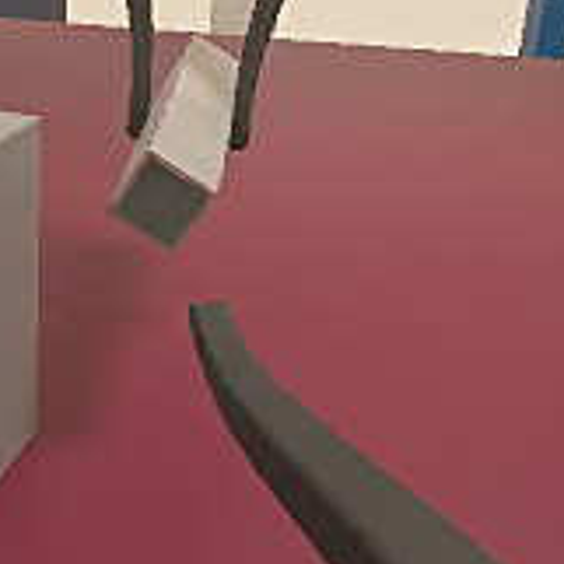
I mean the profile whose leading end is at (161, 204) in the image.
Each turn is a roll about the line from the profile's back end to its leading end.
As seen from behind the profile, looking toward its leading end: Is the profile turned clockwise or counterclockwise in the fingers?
Counterclockwise
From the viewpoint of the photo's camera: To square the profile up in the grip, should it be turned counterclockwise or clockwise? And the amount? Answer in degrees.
30 degrees counterclockwise
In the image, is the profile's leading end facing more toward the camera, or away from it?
Toward
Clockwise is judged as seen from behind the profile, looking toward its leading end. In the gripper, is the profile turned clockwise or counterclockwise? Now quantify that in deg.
30 degrees counterclockwise
